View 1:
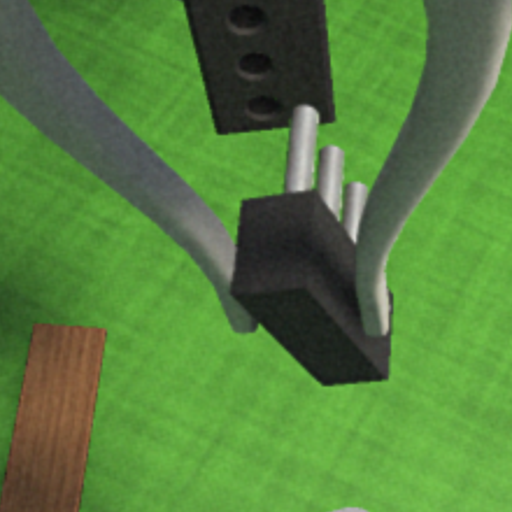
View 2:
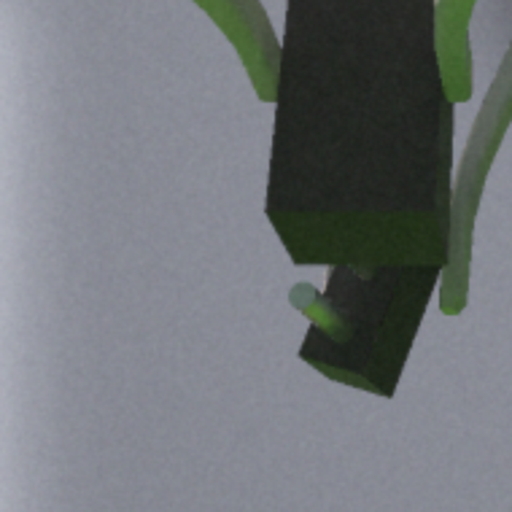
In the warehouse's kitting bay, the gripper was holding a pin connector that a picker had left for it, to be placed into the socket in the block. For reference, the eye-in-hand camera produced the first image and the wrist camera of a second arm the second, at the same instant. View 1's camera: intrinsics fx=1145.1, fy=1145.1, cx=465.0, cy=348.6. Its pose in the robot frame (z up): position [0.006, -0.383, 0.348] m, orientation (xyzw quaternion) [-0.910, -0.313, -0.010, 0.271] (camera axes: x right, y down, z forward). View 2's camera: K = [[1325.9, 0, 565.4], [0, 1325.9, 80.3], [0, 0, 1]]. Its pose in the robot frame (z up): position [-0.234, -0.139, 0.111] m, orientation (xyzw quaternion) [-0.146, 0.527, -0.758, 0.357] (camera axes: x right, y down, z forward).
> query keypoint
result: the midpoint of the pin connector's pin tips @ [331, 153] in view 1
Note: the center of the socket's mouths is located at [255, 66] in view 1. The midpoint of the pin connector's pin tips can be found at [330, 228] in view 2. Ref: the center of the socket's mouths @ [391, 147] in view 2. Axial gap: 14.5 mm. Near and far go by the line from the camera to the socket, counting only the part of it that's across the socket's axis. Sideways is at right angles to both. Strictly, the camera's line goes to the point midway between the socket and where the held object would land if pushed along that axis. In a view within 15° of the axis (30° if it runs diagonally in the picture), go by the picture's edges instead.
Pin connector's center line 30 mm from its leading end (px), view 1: [318, 300]
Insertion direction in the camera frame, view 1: [-0.16, -0.89, 0.42]
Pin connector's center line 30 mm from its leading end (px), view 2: [384, 284]
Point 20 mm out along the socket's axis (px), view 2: [405, 194]
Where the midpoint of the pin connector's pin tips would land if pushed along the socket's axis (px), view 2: [315, 195]
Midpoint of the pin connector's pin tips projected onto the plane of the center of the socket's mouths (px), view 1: [322, 89]
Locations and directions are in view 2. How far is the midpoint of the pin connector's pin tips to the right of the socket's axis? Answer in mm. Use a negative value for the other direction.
-13.7
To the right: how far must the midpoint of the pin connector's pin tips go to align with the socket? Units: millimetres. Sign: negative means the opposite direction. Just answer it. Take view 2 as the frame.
13.7
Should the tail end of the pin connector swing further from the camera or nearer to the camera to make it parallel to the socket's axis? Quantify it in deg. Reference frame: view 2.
Further, 5°
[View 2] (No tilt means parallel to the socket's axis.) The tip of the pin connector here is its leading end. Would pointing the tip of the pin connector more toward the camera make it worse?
No
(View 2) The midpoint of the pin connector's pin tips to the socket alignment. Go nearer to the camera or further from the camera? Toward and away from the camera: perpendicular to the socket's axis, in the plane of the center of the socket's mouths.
Further
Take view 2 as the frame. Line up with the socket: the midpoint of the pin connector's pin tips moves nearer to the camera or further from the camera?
Further
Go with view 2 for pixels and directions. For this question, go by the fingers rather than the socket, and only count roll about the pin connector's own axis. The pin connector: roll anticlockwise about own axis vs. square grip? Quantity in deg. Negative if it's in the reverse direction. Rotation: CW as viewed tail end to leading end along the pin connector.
16
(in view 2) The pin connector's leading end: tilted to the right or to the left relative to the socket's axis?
Left
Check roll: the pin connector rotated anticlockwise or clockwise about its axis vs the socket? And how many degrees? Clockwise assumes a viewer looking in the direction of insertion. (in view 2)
Anticlockwise, 19°
